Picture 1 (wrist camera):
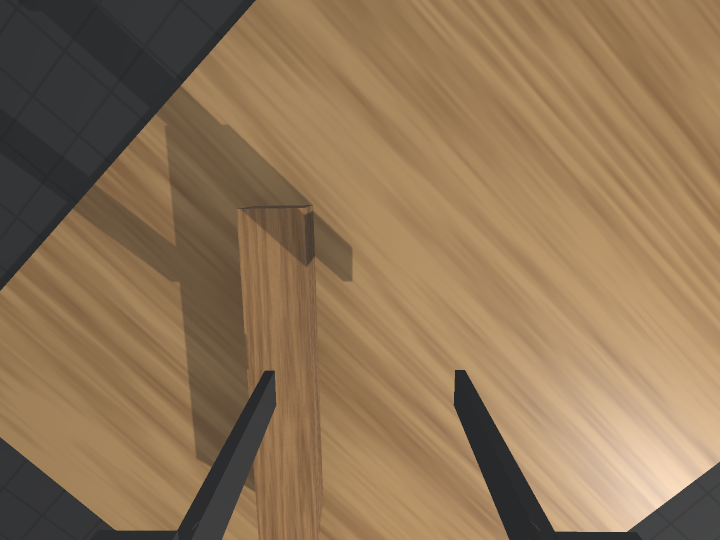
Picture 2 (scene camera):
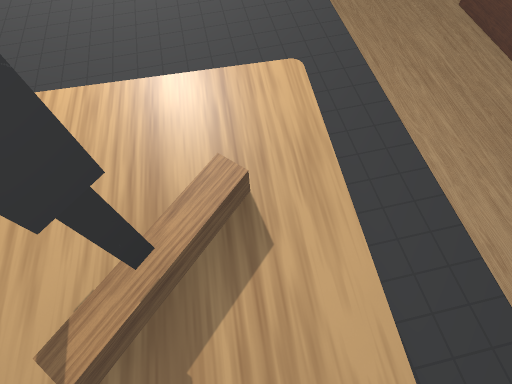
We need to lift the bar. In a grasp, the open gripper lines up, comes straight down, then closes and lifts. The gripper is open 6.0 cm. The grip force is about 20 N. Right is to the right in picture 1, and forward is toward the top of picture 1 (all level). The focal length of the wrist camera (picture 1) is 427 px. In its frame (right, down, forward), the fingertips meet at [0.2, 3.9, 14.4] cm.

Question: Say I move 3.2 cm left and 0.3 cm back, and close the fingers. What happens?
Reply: The fingers miss it, and close on air.
